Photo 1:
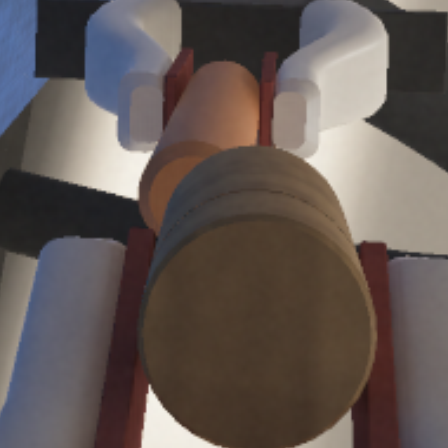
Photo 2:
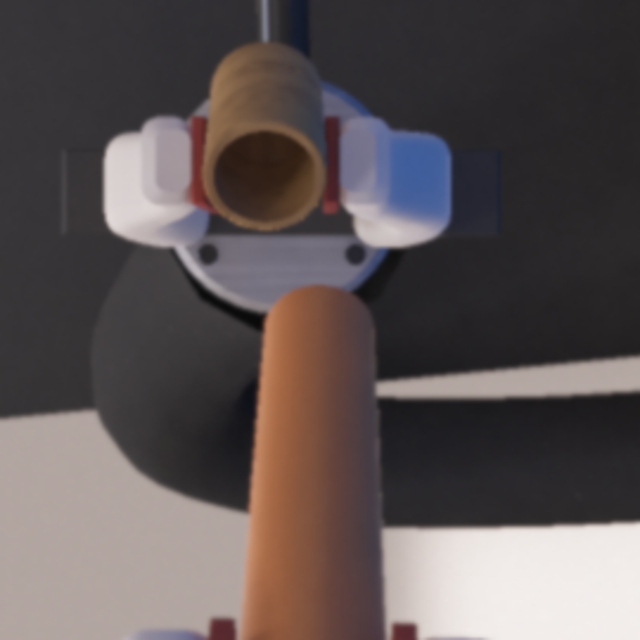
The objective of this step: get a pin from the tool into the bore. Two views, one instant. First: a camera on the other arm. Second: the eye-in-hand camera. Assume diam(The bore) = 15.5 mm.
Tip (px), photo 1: (191, 198)
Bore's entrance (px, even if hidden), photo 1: (254, 237)
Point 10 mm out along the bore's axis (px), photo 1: (253, 214)
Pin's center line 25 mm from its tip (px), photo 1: (205, 156)
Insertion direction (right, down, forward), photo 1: [-0.01, -0.01, -1.00]
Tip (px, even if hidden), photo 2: (319, 323)
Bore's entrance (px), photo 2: (265, 177)
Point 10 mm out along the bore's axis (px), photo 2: (264, 211)
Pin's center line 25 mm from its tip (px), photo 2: (317, 445)
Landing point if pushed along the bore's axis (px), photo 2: (314, 199)
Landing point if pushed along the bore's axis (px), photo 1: (178, 271)

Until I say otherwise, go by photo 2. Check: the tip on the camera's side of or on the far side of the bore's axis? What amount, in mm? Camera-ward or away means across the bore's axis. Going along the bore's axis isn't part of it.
3.8 mm to the far side

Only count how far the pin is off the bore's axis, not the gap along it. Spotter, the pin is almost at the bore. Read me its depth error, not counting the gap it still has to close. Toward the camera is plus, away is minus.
-3.8 mm

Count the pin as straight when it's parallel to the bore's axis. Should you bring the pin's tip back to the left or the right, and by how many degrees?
The left, 2°

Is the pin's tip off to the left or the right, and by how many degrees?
The right, 2°

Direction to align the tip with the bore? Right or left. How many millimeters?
7.3 mm left

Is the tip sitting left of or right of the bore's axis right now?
Right

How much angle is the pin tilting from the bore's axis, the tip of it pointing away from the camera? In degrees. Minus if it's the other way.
1

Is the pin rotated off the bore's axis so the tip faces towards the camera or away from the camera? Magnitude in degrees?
1° away
